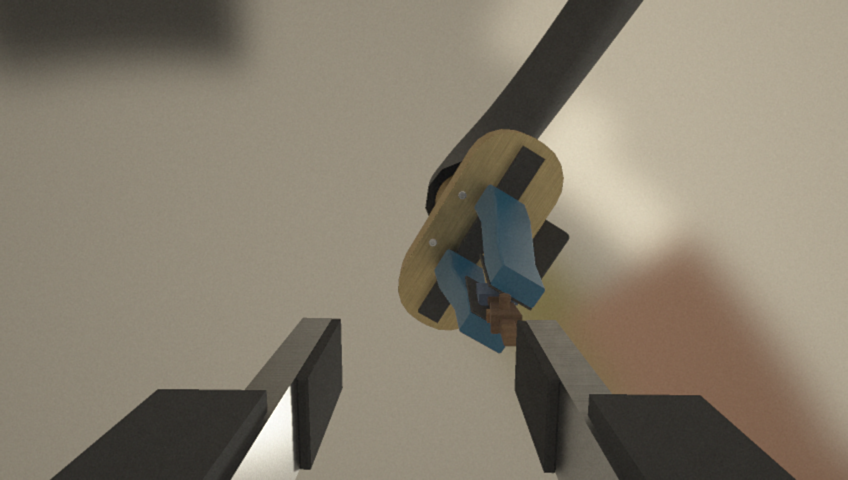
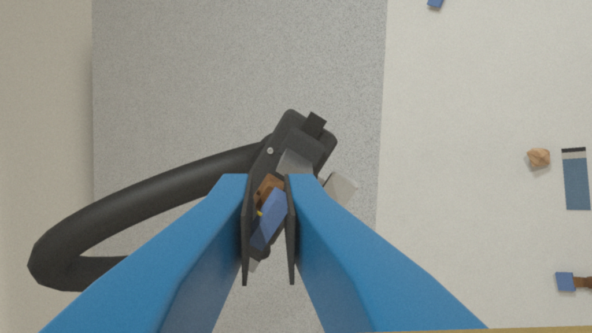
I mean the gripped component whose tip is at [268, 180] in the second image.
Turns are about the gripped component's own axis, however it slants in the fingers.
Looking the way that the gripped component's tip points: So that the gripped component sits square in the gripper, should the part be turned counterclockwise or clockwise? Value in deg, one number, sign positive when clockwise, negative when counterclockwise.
-32

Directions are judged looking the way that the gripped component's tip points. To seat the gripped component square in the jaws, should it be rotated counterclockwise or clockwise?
counterclockwise
